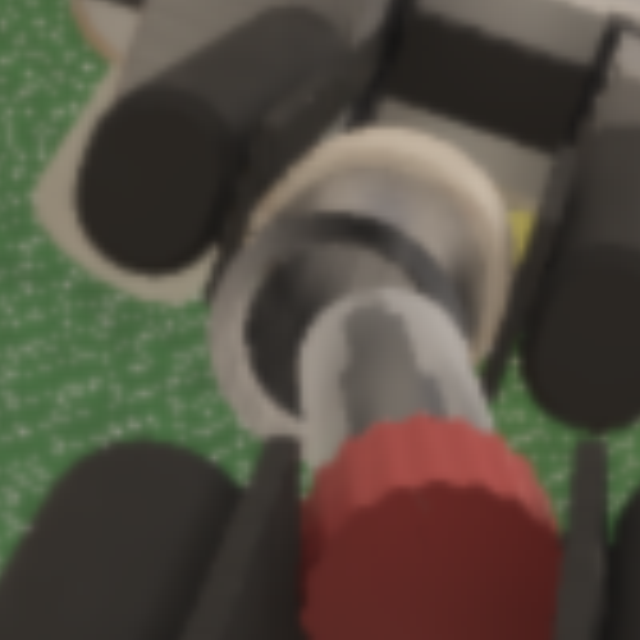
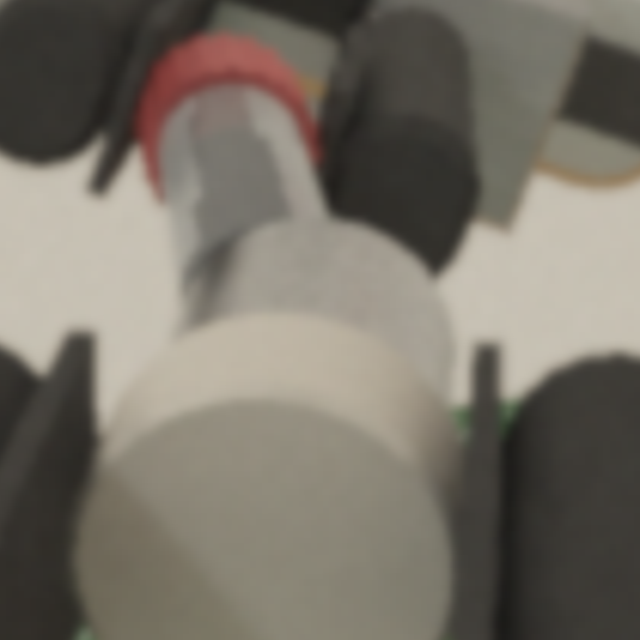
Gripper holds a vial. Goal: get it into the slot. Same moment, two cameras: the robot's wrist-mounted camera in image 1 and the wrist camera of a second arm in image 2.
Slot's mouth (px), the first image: (336, 339)
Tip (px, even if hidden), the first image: (382, 366)
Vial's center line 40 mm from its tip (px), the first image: (429, 561)
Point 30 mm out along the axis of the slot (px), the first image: (275, 441)
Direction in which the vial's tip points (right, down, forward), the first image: [-0.11, -0.21, 0.97]
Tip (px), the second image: (265, 299)
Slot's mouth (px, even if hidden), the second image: (315, 351)
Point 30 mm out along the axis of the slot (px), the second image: (346, 217)
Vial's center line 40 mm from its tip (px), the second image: (227, 140)
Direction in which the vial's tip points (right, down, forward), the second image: [0.10, 0.24, -0.97]
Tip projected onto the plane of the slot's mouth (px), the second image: (255, 335)
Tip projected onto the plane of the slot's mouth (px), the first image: (393, 344)
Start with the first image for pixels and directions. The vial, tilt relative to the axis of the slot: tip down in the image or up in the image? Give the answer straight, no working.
Up
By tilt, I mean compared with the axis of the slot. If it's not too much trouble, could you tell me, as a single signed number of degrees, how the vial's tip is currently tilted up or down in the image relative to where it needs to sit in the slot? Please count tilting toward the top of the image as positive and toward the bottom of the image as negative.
+3°
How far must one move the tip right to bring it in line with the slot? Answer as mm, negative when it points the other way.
-4.2
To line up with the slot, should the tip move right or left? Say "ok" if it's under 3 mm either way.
Left
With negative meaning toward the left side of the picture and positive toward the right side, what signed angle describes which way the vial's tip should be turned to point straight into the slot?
+10°
